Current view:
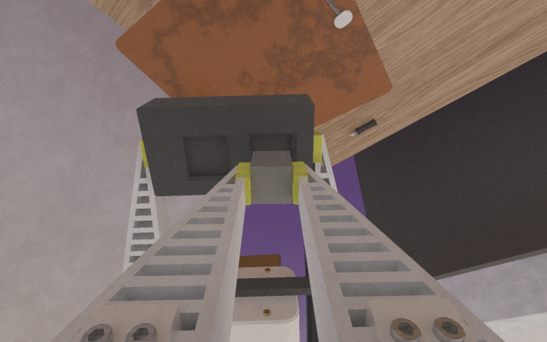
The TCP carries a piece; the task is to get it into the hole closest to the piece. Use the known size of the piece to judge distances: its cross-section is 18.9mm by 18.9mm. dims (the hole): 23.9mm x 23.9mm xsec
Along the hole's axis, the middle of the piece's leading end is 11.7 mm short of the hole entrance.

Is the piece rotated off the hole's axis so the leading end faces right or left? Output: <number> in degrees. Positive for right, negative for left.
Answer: 0

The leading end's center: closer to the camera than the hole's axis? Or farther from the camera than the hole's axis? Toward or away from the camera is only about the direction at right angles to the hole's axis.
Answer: farther

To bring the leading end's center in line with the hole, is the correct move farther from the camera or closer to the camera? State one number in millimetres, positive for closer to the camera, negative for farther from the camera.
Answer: 1.9

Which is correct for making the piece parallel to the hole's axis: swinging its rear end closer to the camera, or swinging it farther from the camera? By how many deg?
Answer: farther, 3°

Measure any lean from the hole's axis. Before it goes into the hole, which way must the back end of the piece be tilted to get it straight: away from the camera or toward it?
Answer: The back end must be tilted 3° away from the camera.
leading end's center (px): [271, 168]
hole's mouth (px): [271, 156]
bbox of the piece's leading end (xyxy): [252, 150, 289, 184]
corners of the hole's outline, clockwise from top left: [248, 136], [293, 135], [293, 175], [251, 176]
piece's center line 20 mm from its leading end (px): [271, 183]
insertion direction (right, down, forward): [-0.02, -0.42, 0.91]
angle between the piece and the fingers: 3°
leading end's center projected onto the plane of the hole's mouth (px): [271, 159]
